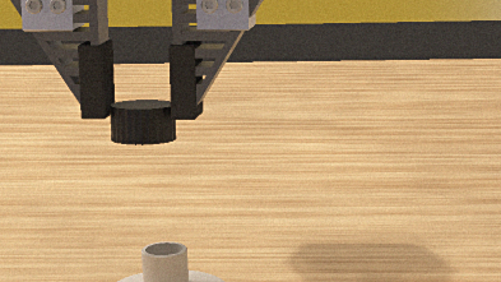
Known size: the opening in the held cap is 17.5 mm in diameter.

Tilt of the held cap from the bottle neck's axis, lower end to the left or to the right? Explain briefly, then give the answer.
Lower end at (143, 139)
10 mm back along its center line: (142, 109)
If it were straight, that would be at (141, 110)
The difference has a component of 1.1 px to the right
At about 2.99 px/mm, that's 1.1 / 2.99 = 0.4 mm
Its back end leans asin(0.4 / 10) = 2° that way, so its lower end points to the left
=> left
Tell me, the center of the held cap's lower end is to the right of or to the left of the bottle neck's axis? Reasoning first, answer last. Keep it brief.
Lower end at (143, 139), bottle neck at (164, 248)
Gap along the axis ≈ 39.8 mm
Pushed straight on, it lands at (150, 251)
Its miss has a component of 13.3 px to the left
Scale that way ≈ 2.89 px/mm
Offset = 13.3 / 2.89 = 4.6 mm
=> left
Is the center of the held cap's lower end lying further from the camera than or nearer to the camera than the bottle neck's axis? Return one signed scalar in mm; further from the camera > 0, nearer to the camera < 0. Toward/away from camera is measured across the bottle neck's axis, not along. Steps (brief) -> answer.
Lower end at (143, 139), bottle neck at (164, 248)
Gap along the axis ≈ 39.8 mm
Pushed straight on, it lands at (150, 251)
Its miss has a component of 1.4 px nearer to the camera
Scale that way ≈ 0.96 px/mm
Offset = 1.4 / 0.96 = 1.5 mm
=> -1.5
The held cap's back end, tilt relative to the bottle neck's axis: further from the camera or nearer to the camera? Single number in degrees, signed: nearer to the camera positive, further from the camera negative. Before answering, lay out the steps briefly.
Lower end at (143, 139)
10 mm back along its center line: (142, 109)
If it were straight, that would be at (141, 110)
The difference has a component of 0.8 px further from the camera
At about 0.76 px/mm, that's 0.8 / 0.76 = 1.1 mm
Its back end leans asin(1.1 / 10) = 6° that way, so its lower end points nearer to the camera
=> -6
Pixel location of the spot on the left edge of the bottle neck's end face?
(141, 250)
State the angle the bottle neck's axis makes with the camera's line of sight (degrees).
71
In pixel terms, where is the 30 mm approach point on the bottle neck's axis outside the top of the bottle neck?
(159, 165)
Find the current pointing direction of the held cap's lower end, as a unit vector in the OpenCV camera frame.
[0.01, 0.96, 0.28]
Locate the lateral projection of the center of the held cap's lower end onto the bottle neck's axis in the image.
(157, 137)
